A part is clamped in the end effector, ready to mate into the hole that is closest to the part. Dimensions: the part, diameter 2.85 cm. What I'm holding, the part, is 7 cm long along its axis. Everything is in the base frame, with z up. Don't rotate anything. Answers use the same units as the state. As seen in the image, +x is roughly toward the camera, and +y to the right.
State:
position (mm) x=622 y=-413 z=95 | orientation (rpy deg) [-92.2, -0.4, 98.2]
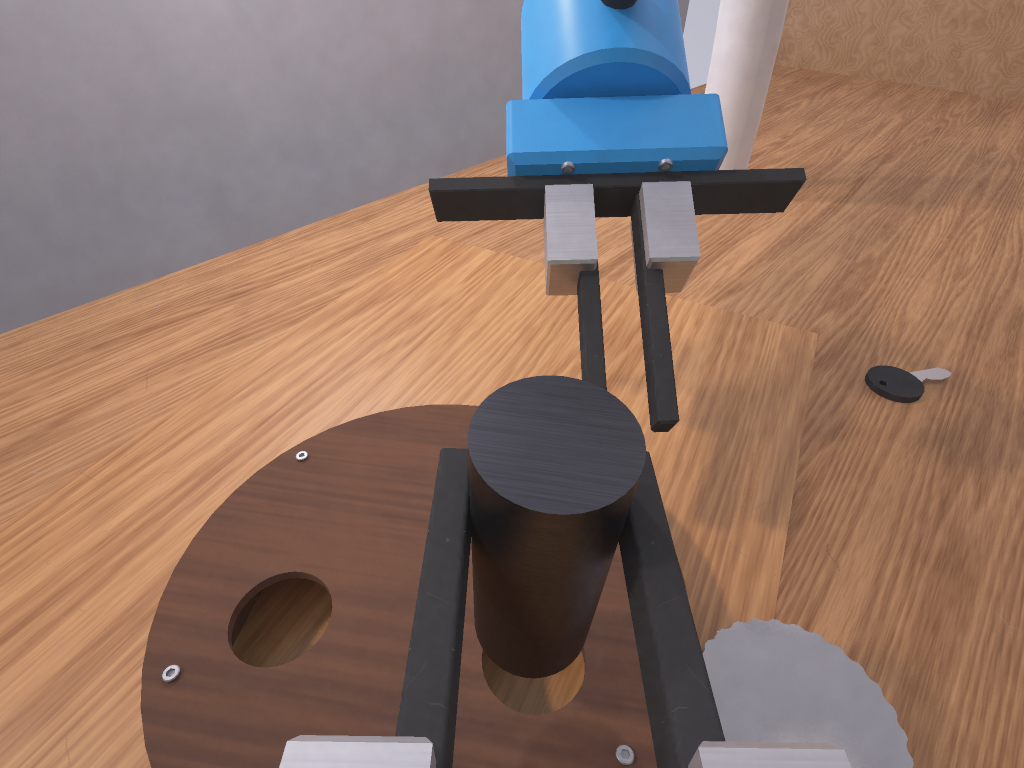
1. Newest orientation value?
[-92.2, -0.4, 98.2]
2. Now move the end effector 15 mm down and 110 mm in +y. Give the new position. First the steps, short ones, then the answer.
Now at x=622 y=-413 z=95
Move by x=0 y=110 z=-15
x: 622 + 0 = 622
y: -413 + 110 = -303
z: 95 - 15 = 80
Final answer: x=622 y=-303 z=80
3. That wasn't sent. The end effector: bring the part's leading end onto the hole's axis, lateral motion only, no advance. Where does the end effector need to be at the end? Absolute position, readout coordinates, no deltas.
x=620 y=-412 z=95
